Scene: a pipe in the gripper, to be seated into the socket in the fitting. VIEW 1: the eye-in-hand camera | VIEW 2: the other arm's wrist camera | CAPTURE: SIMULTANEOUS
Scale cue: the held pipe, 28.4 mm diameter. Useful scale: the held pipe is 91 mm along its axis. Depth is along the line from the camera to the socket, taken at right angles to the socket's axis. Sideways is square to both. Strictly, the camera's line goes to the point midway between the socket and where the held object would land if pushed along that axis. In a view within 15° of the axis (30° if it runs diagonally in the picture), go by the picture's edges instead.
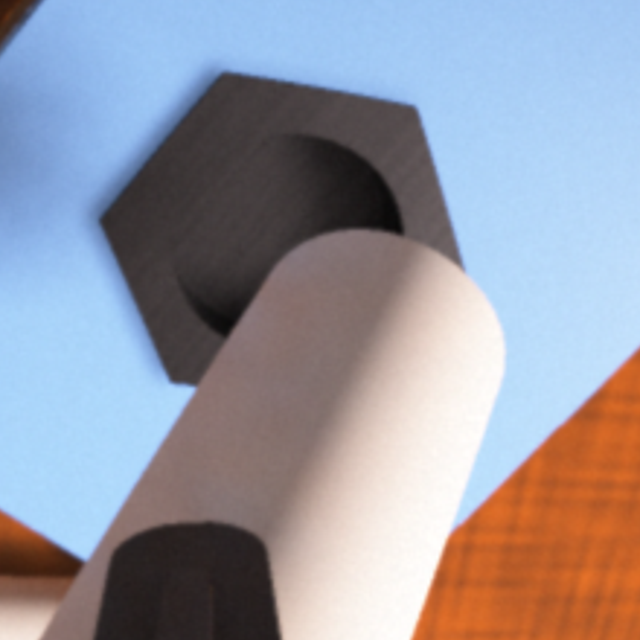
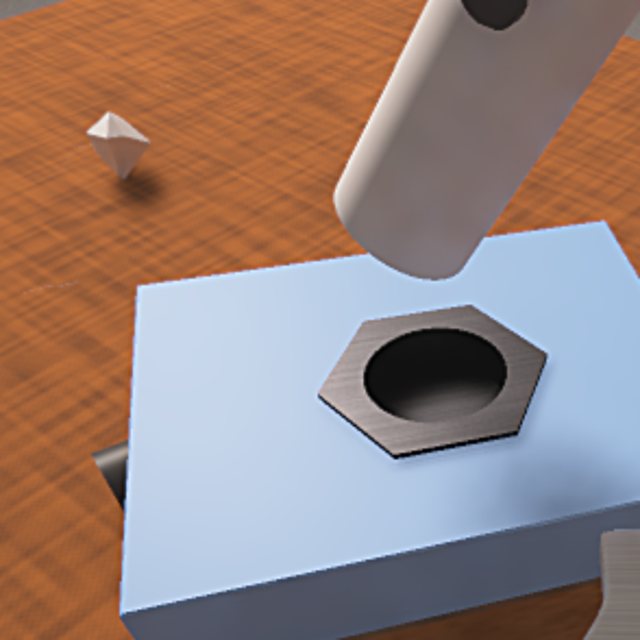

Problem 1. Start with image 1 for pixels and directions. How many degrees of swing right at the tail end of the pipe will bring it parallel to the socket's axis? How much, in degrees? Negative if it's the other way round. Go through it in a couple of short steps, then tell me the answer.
Tip at (379, 339)
30 mm back along its center line: (293, 516)
If it were straight, that would be at (458, 462)
The difference has a component of 171.5 px left
At about 10.79 px/mm, that's 171.5 / 10.79 = 15.9 mm
Its tail end leans asin(15.9 / 30) = 32° that way, so its tip points right
Answer: 32
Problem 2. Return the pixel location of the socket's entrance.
(290, 247)
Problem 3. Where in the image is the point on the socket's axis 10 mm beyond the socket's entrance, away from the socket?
(303, 268)
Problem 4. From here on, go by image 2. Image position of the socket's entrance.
(435, 372)
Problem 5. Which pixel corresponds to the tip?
(403, 225)
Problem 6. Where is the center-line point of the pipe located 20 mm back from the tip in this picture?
(449, 146)
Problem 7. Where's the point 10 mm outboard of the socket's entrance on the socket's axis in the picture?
(431, 338)
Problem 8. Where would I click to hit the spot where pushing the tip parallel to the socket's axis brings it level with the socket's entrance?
(422, 366)
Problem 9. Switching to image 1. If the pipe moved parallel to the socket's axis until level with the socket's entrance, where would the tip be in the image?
(316, 246)
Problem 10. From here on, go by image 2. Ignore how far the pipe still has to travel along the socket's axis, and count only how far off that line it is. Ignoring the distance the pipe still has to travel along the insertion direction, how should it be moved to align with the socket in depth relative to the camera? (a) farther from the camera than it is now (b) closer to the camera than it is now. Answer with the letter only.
b
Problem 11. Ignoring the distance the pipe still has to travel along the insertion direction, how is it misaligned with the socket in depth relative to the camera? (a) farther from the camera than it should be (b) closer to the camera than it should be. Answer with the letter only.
a
